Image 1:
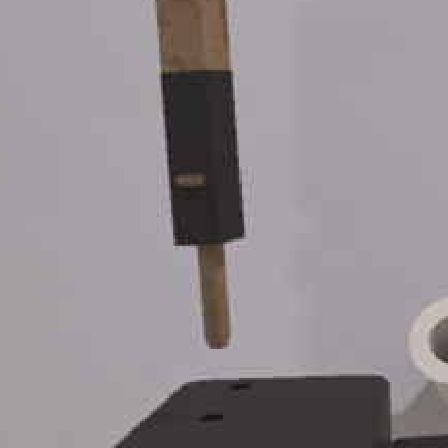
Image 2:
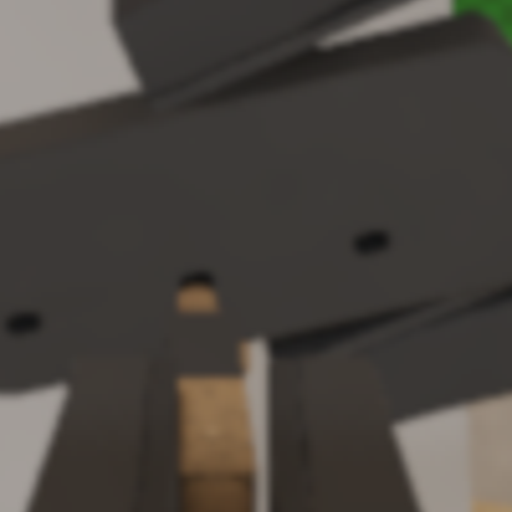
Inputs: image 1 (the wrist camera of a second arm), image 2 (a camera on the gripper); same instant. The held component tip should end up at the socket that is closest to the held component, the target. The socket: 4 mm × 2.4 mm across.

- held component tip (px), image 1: (218, 347)
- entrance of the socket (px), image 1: (212, 417)
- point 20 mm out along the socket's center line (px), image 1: (200, 229)
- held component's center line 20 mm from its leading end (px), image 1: (203, 155)
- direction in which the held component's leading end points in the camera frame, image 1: [0.06, 0.98, 0.20]
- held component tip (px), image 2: (196, 296)
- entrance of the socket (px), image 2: (196, 283)
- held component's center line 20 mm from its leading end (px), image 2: (203, 368)
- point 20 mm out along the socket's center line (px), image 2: (200, 349)
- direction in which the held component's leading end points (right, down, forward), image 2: [-0.04, -0.39, 0.92]
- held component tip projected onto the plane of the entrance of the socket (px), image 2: (195, 272)
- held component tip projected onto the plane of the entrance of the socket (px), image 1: (223, 417)
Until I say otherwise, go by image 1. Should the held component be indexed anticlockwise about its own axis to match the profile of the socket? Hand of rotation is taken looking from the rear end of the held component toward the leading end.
yes
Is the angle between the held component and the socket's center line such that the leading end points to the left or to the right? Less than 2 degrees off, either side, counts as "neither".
neither
